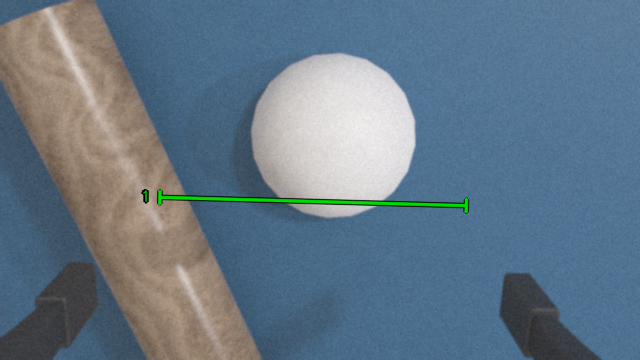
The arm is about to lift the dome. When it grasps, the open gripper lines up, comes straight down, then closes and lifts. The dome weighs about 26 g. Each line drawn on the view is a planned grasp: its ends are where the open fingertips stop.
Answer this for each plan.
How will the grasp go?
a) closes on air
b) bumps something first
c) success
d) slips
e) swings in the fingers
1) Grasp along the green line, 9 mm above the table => b
